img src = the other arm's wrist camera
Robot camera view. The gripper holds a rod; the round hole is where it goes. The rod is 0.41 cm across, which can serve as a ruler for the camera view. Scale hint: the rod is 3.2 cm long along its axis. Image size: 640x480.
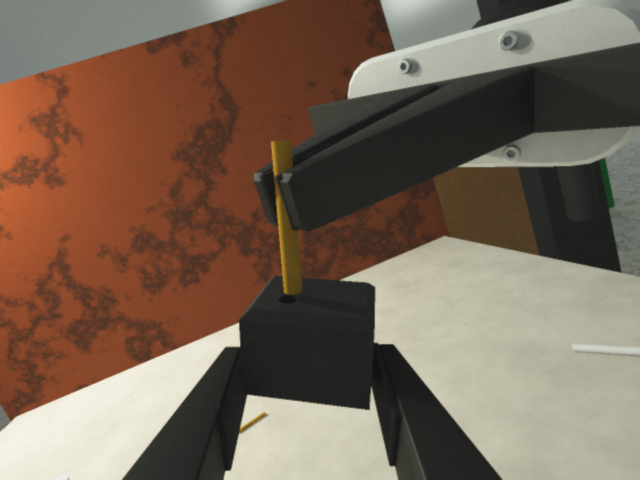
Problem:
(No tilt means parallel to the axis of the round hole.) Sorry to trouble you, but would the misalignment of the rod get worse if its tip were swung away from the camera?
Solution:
No

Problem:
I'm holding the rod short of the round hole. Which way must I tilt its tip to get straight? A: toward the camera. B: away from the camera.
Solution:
B

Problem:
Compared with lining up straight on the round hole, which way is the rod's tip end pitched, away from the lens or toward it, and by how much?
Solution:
Toward the lens, 3.7°

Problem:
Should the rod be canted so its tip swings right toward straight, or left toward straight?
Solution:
Left

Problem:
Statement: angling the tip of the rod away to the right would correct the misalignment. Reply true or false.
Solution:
false

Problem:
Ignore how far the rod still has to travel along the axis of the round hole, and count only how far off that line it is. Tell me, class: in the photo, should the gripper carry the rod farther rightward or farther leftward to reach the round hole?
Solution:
It should carry it farther leftward.

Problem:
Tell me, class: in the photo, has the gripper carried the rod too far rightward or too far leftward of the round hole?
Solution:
It has carried it too far rightward.

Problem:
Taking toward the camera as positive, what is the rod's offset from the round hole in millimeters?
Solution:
-1.1 mm

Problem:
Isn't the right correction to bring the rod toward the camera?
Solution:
Yes
